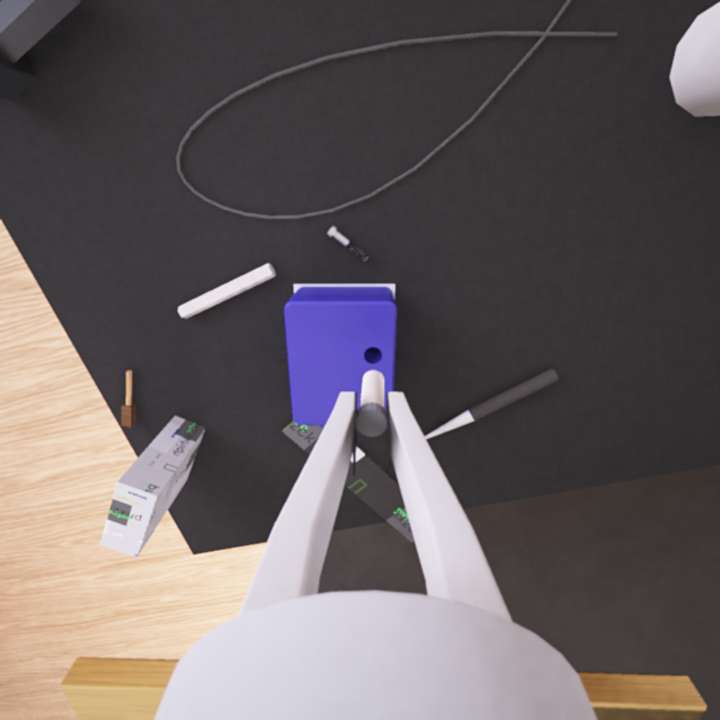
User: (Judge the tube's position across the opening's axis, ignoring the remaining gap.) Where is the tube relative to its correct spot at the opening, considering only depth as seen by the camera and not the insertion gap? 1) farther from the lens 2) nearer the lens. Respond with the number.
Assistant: 2
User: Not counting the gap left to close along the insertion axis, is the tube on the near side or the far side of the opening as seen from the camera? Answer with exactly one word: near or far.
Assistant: near
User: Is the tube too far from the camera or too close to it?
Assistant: Too close to the camera, by 3.1 mm.
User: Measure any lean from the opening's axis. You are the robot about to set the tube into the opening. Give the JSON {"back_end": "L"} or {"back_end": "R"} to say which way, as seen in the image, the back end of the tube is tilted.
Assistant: {"back_end": "L"}
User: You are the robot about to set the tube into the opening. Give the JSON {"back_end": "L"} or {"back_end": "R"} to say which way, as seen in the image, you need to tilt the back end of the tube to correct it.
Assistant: {"back_end": "R"}
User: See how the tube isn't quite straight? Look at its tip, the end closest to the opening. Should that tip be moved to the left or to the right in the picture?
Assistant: Left
